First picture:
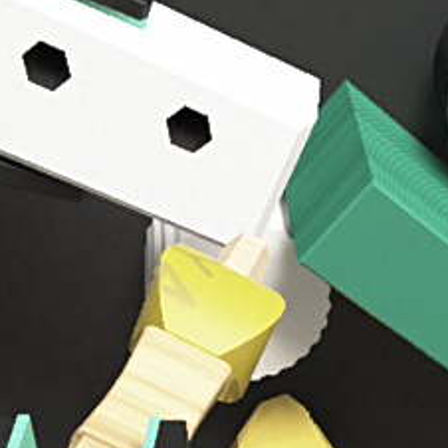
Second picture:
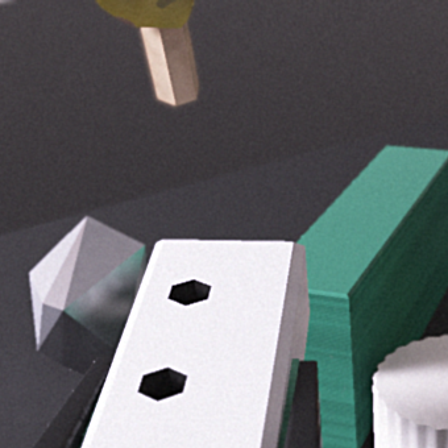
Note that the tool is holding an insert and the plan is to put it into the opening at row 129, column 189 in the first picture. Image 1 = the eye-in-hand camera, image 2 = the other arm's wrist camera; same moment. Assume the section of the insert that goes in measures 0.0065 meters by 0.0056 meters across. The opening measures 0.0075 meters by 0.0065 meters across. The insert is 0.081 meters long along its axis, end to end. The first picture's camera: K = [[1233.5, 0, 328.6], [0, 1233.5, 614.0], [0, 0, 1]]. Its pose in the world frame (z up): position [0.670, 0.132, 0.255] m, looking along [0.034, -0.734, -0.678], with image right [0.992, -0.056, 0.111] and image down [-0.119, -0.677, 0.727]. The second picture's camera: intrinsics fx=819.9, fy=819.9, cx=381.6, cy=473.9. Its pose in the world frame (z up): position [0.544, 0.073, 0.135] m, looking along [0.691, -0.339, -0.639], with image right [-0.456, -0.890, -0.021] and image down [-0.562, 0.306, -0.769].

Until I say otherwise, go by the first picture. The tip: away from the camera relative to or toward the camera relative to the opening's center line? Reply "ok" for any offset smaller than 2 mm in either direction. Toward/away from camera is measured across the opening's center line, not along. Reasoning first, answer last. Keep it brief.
The first picture: tip at (249, 252), opening at (189, 129)
The second picture: tip at (178, 92), opening at (189, 292)
Let g be the gap along the axis, d the offset away from the first picture's camera, and s the offset to the right in the first picture
s ≈ 11.5 mm
In the first picture it looks 13.0 mm out along the axis: 0.42 g + 0.9 d - 0.06 s = 13.0
In the second picture it looks 27.9 mm out along the axis: 0.83 g - 0.05 d + 0.56 s = 27.9
Solving: g = 26.0 mm, d = 3.1 mm
Final answer: away
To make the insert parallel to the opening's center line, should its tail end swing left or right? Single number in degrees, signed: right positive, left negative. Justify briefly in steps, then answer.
Tip at (249, 252)
30 mm back along its center line: (184, 359)
If it were straight, that would be at (231, 378)
The difference has a component of 49.7 px left
At about 8.38 px/mm, that's 49.7 / 8.38 = 5.9 mm
Its tail end leans asin(5.9 / 30) = 11° that way, so its tip points right
Final answer: 11
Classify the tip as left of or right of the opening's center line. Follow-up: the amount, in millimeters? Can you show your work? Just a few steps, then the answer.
Tip at (249, 252), opening at (189, 129)
Gap along the axis ≈ 26.1 mm
Pushed straight in, it lands at (260, 166)
Its miss has a component of 77.3 px right
Scale that way ≈ 6.7 px/mm
Offset = 77.3 / 6.7 = 11.5 mm
Final answer: 11.5 mm right
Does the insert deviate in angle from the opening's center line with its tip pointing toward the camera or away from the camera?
away
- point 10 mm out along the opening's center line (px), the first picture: (182, 160)
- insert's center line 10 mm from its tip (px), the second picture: (164, 24)
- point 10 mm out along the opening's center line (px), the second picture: (178, 236)
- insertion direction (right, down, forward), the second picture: [-0.01, 0.68, 0.74]
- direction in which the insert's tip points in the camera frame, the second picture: [-0.02, 0.52, 0.86]
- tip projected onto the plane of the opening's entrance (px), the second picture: (205, 251)
